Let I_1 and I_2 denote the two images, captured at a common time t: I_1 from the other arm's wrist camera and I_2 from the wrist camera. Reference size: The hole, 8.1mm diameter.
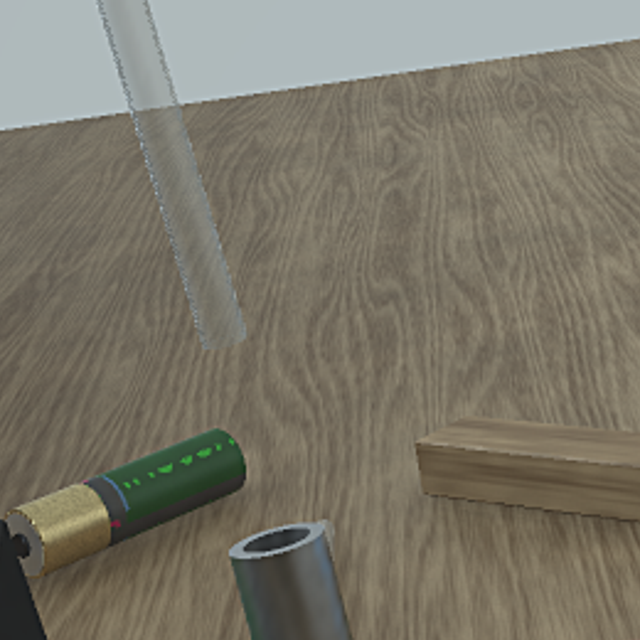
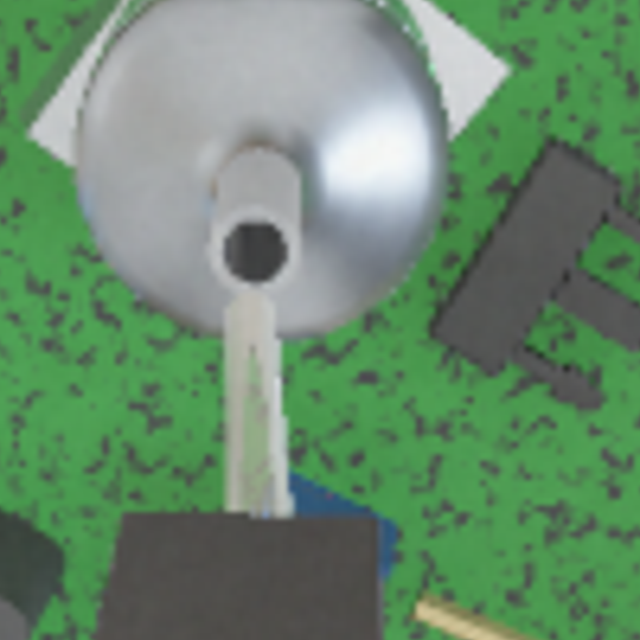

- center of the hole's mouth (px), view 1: [276, 540]
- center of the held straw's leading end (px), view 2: [251, 314]
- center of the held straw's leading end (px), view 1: [225, 341]
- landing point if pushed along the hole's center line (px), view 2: [255, 255]
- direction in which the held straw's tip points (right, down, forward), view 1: [0.24, 0.94, 0.24]
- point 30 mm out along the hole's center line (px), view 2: [249, 326]
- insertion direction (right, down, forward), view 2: [0.04, -0.44, 0.90]
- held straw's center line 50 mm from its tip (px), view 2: [256, 448]
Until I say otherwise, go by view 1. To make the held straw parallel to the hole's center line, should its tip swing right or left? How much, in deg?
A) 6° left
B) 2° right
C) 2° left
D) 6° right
C
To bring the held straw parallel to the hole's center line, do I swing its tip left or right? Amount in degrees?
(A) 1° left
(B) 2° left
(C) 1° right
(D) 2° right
B
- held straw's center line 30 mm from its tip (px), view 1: [149, 90]
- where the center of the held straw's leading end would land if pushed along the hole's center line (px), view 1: [276, 539]
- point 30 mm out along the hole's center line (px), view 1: [213, 294]
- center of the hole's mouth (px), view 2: [255, 251]
